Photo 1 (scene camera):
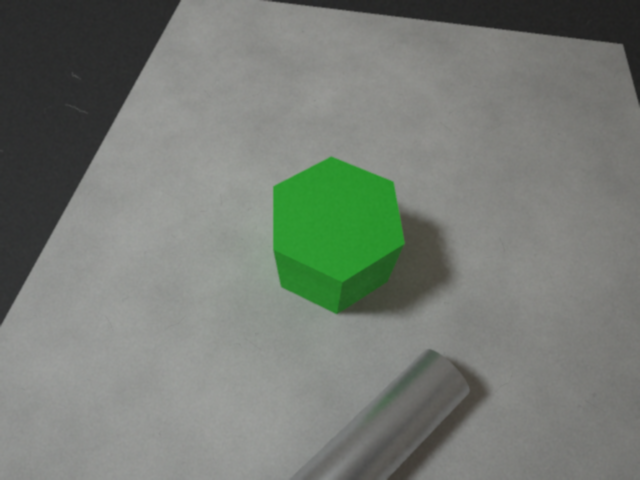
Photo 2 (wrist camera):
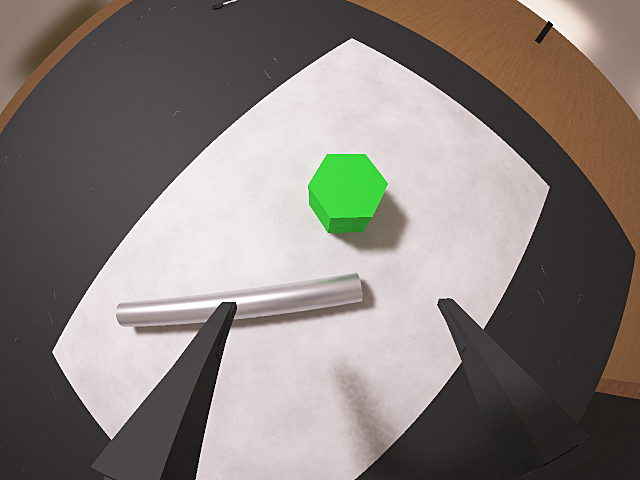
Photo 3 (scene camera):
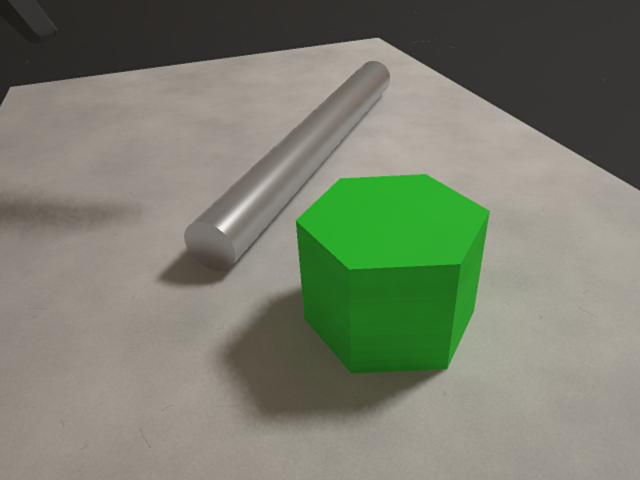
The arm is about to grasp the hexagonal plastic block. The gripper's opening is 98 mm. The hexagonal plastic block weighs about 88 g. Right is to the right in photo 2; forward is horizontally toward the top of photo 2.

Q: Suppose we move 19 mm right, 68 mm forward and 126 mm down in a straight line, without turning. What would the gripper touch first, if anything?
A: The table
